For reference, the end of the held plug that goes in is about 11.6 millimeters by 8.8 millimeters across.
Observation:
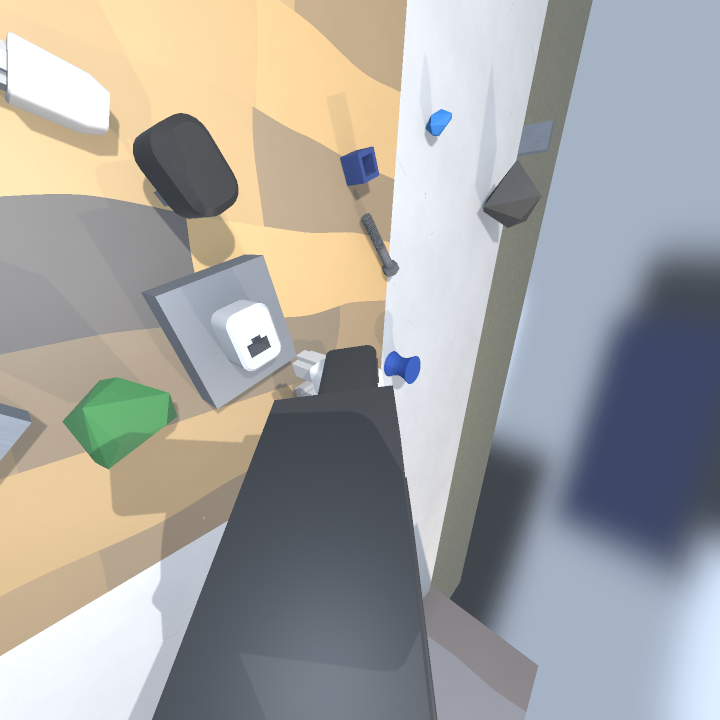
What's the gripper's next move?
Move the held plug 2.6 mm toward the camera. Then slide it straight in.
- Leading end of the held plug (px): (303, 362)
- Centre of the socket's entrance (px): (259, 346)
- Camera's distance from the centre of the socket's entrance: 16.6 cm
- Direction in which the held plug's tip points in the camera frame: [-0.76, -0.23, 0.61]
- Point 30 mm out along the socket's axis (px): (297, 360)
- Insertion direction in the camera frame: [-0.75, -0.23, 0.61]
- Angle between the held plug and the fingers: 51°
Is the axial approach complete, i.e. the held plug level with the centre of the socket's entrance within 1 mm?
No
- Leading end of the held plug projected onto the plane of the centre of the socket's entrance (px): (263, 348)
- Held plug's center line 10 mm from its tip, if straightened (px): (318, 368)
